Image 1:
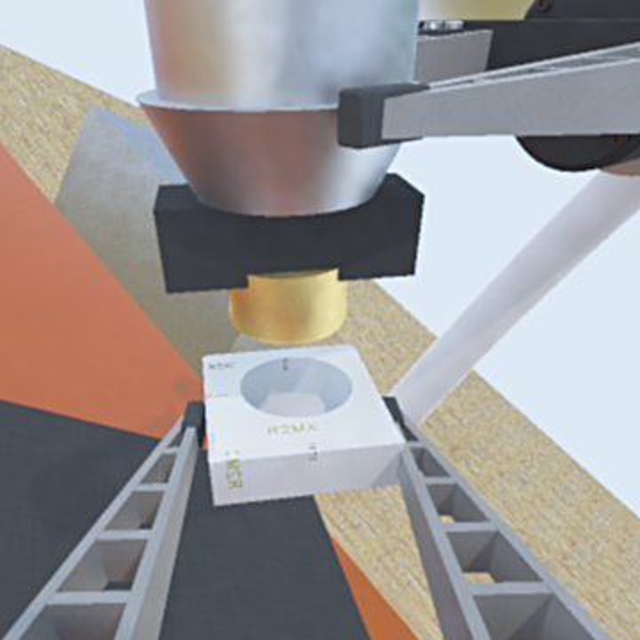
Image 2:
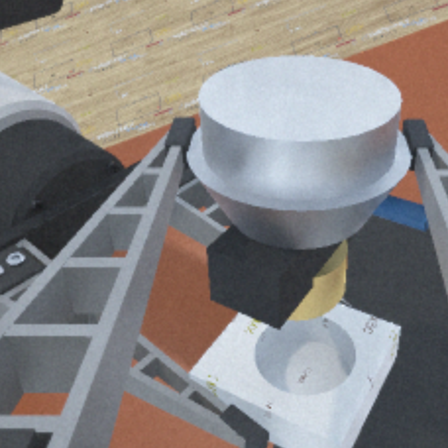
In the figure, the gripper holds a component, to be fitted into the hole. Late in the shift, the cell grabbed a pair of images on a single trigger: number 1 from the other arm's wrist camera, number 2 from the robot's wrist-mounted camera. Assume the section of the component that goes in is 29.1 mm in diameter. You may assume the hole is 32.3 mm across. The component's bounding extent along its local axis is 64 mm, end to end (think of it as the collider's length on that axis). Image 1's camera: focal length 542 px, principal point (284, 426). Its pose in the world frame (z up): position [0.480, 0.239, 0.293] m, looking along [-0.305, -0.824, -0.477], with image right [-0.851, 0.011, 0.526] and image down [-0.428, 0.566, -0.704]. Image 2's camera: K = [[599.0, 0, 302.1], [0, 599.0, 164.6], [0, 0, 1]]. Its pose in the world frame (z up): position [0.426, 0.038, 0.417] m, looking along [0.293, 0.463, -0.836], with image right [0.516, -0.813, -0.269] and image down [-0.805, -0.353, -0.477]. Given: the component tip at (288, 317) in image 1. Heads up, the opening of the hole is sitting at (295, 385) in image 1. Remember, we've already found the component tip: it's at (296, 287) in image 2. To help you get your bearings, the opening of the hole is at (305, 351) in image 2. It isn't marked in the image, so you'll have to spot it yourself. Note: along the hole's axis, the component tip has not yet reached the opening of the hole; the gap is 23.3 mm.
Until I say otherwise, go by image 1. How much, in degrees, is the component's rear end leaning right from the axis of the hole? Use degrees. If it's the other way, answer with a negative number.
-1

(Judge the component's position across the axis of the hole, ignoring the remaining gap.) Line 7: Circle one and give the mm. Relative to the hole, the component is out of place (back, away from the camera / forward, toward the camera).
Forward, toward the camera, 5 mm

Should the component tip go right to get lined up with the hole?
yes

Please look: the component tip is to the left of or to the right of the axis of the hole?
left
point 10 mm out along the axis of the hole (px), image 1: (296, 354)
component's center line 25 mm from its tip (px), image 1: (286, 216)
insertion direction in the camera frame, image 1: [0.01, 0.80, 0.60]
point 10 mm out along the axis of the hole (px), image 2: (305, 329)
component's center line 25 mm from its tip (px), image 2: (298, 220)
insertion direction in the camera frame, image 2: [-0.01, 0.85, 0.53]
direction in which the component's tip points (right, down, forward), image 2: [-0.02, 0.85, 0.52]
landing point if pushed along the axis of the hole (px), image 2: (296, 340)
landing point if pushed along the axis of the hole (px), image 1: (288, 394)
